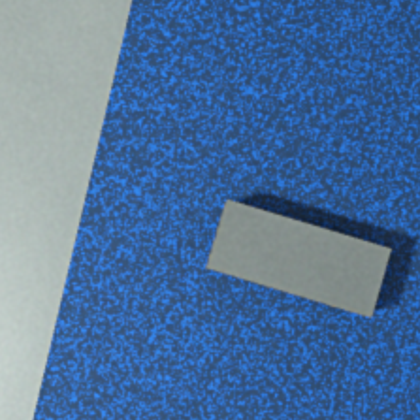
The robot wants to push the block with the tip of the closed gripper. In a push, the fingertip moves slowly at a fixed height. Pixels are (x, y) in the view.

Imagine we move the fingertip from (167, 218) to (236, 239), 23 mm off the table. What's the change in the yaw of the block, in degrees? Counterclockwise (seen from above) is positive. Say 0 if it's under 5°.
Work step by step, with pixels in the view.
In the view, it goes mostly right.
The center of mass is at (295, 258).
The push's line passes through the center of mass.
Pushing right, through the center of mass, slides it with almost no turn.
Answer: 0
